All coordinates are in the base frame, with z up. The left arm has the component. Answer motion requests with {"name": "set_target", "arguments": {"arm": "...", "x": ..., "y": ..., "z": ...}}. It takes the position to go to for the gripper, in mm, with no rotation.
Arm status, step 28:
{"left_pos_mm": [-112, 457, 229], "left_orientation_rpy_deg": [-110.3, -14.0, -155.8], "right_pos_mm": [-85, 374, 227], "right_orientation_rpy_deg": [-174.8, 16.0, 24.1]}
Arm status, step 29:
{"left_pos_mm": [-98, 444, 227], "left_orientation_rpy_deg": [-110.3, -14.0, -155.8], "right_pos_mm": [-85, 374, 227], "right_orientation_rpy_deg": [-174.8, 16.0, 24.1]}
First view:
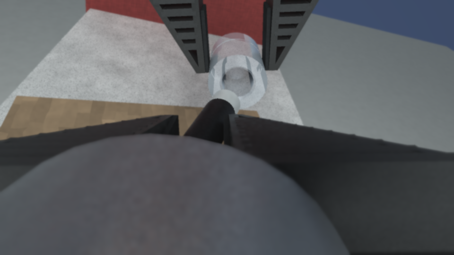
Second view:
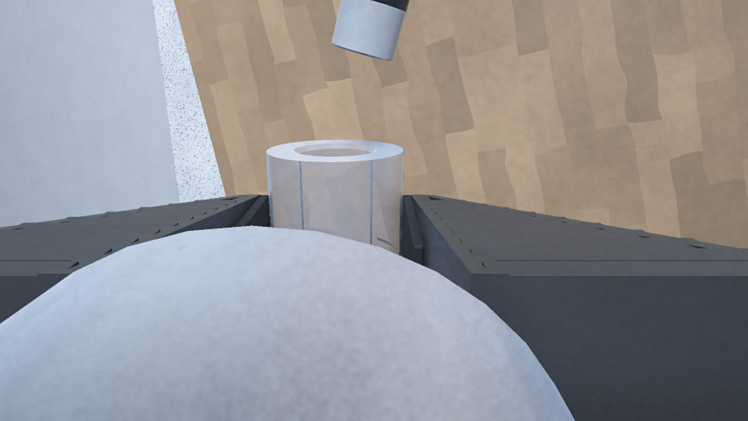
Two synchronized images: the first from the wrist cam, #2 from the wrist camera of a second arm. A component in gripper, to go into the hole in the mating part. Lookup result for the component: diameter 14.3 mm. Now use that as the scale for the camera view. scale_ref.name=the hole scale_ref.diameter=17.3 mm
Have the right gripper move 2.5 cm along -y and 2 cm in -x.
{"name": "set_target", "arguments": {"arm": "right", "x": -105, "y": 349, "z": 227}}
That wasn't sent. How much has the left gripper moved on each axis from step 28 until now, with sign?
[14, -13, -2]
